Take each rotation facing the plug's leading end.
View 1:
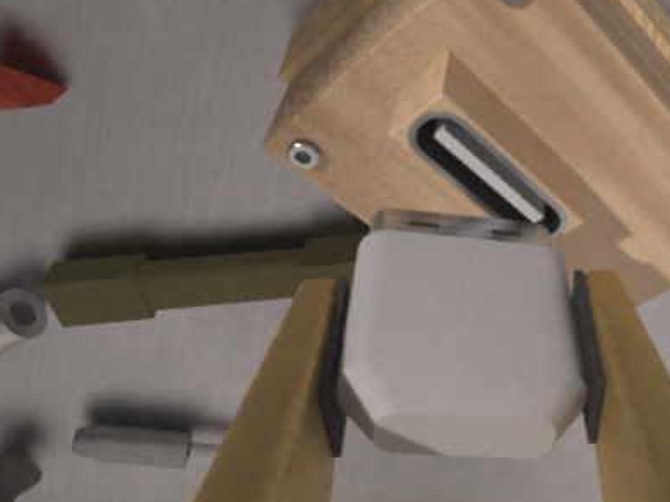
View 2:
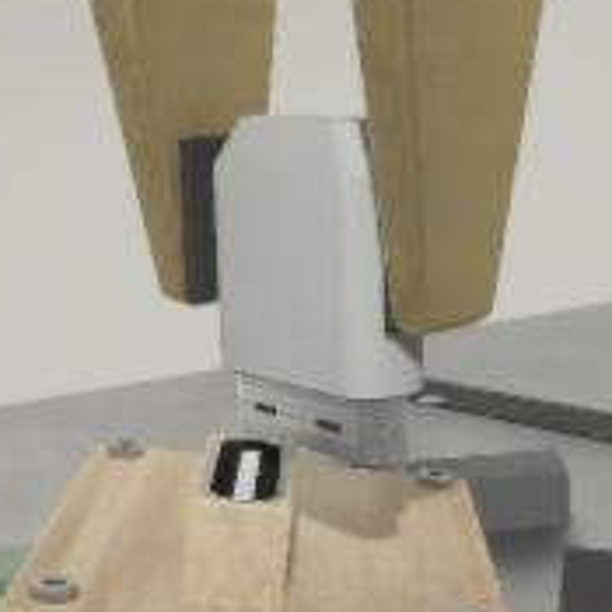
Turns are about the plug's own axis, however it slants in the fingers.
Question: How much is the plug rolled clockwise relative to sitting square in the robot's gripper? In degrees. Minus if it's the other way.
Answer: -9
